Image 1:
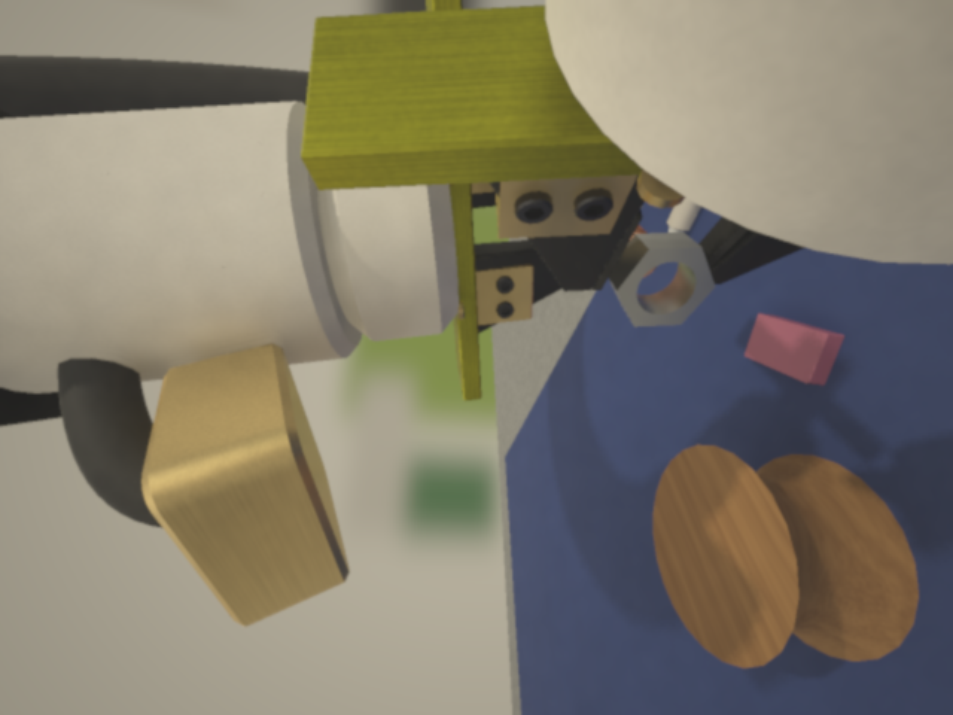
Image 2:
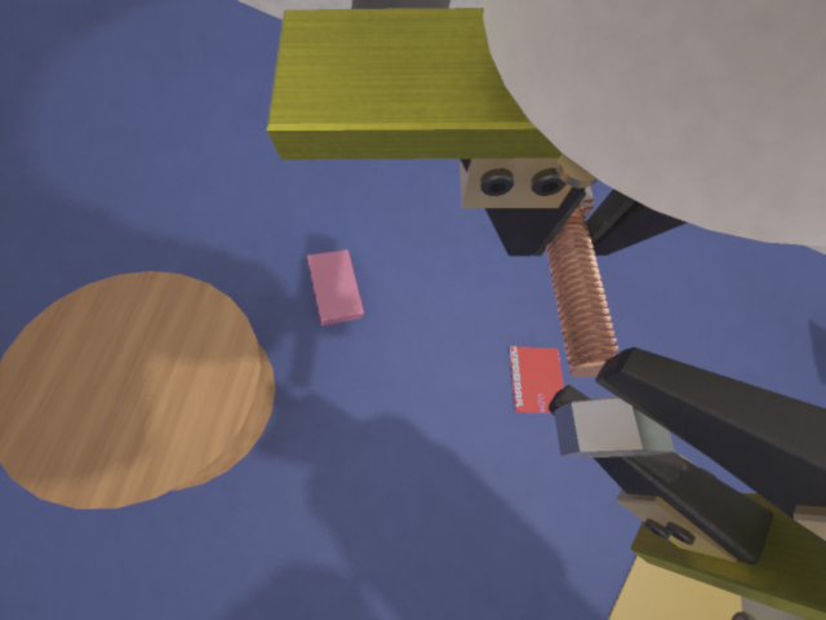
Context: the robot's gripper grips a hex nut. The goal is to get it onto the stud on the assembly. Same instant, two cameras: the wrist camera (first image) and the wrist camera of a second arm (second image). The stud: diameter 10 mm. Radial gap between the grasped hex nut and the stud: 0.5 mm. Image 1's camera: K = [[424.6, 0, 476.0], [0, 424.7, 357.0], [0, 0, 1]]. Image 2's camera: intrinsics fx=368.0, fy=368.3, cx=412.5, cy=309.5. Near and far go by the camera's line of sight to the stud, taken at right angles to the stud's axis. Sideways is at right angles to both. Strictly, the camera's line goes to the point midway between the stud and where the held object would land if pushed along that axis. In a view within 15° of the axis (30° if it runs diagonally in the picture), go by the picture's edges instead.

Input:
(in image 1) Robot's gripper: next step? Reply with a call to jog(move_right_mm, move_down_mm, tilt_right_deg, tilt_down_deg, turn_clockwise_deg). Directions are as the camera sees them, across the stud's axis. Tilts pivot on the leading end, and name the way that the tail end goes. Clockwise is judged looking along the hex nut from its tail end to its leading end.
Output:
jog(-0.1, 0.2, 0, 0, 0)
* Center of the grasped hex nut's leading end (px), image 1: [650, 271]
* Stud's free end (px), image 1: [639, 259]
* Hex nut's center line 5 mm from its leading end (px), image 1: [659, 281]
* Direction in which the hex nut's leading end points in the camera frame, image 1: [-0.01, -0.57, 0.82]
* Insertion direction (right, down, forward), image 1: [-0.01, -0.57, 0.82]
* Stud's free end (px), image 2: [595, 371]
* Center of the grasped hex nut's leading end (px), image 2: [603, 406]
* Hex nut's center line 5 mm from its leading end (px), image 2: [609, 433]
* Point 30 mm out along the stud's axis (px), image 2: [634, 550]
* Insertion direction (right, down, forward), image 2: [0.00, -0.91, 0.42]
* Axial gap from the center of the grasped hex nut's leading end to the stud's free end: 6.7 mm
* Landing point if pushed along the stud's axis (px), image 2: [596, 371]
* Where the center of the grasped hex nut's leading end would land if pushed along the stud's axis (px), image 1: [639, 258]
